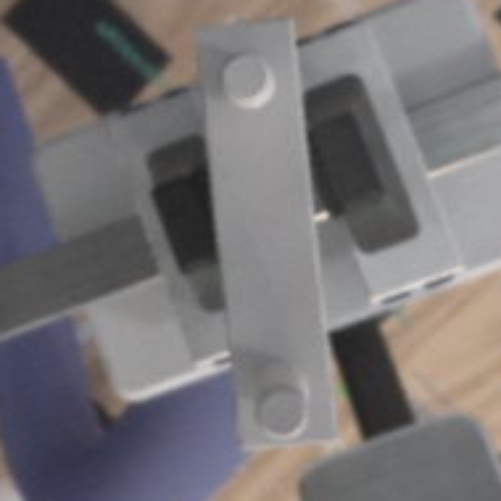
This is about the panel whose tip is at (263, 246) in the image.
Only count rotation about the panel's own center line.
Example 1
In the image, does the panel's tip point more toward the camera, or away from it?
Toward

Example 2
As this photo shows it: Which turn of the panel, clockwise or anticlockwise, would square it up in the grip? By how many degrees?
15.0 degrees anticlockwise
